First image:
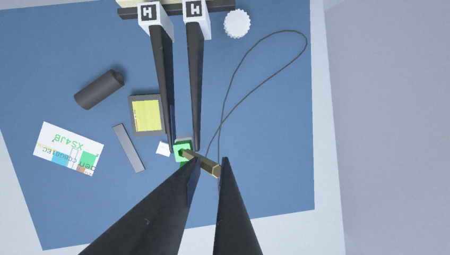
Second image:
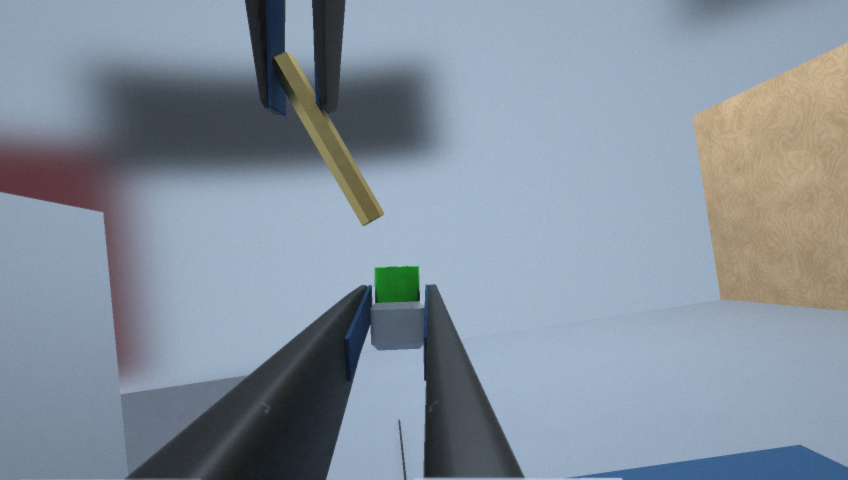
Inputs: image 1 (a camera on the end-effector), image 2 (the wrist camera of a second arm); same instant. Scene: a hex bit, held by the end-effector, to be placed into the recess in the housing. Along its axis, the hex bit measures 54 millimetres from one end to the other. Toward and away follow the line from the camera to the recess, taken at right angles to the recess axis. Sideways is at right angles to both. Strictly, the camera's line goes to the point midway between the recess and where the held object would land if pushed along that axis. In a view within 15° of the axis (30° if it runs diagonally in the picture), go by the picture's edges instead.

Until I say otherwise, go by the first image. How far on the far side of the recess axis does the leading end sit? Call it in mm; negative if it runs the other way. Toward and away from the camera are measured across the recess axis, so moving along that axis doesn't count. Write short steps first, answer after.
The first image: leading end at [186, 153], recess at [182, 152]
The second image: leading end at [374, 220], recess at [396, 266]
Let g be the gap along the axis, d the offset away from the first image's camera, and s the offset to the right in the first image
s ≈ 2.9 mm
In the first image it looks -1.0 mm out along the axis: 0.39 g + 0.92 d - 0.02 s = -1.0
In the second image it looks 14.0 mm out along the axis: 1.0 g + 0.01 d + 0.01 s = 14.0
Solving: g = 14.0 mm, d = -7.0 mm
Answer: -7.0

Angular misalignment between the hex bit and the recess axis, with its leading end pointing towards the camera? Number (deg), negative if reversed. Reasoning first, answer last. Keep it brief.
Leading end at [186, 153]
50 mm back along its center line: [214, 169]
If it were straight, that would be at [170, 186]
The difference has a component of 29.0 px nearer to the camera
At about 1.72 px/mm, that's 29.0 / 1.72 = 16.9 mm
Its tail end leans asin(16.9 / 50) = 20° that way, so its leading end points further from the camera
Answer: -20

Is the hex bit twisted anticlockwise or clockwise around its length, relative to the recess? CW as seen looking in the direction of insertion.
Clockwise

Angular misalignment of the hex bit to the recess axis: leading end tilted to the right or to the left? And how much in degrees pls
Left, 20°
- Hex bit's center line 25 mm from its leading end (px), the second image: [331, 147]
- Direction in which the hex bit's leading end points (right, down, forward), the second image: [0.50, 0.87, 0.06]
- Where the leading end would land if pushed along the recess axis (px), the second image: [375, 267]
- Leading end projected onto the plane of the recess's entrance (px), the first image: [189, 147]

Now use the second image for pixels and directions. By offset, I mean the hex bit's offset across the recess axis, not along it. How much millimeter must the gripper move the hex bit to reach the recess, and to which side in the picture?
6.5 mm to the right

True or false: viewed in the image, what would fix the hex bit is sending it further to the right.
True
